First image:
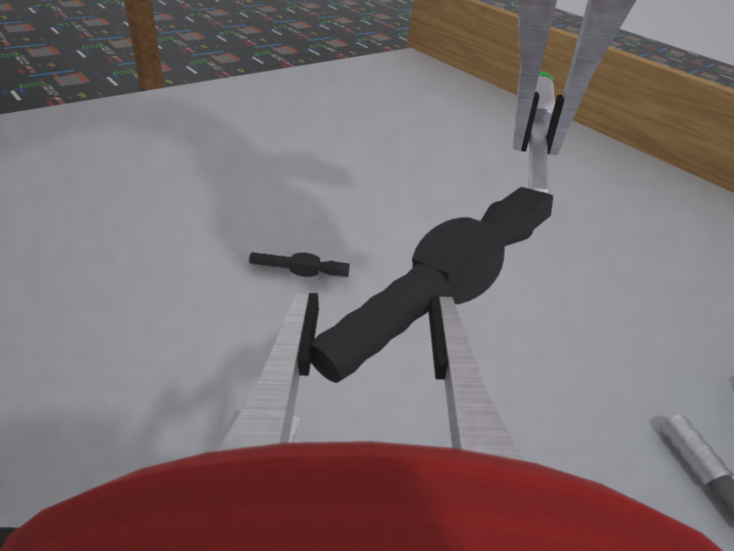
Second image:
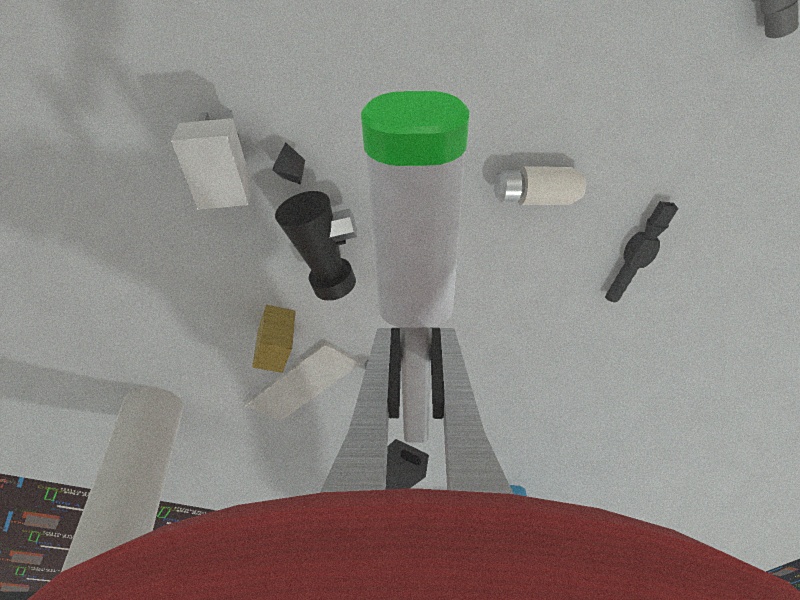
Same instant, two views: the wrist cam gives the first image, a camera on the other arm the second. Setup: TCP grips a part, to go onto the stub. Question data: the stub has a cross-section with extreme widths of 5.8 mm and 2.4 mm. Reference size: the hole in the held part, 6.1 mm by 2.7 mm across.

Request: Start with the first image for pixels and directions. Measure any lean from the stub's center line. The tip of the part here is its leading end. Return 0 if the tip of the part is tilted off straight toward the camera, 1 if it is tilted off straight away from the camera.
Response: 1
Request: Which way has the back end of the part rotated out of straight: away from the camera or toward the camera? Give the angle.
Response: Toward the camera, 9.2°
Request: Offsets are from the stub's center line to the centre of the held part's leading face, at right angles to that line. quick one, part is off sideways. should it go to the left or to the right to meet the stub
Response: to the right
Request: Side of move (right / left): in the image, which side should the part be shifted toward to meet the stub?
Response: Right
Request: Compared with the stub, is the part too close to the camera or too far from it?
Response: Too close
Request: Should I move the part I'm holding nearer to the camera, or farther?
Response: I should move it farther.
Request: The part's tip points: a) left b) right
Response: b
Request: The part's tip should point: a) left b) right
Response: a
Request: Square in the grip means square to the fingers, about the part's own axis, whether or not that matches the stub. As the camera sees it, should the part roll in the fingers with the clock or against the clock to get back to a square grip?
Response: with the clock
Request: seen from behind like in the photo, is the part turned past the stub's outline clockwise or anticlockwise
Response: anticlockwise
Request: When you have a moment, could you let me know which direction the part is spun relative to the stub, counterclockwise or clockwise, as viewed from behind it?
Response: Counterclockwise
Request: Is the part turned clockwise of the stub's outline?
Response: No.
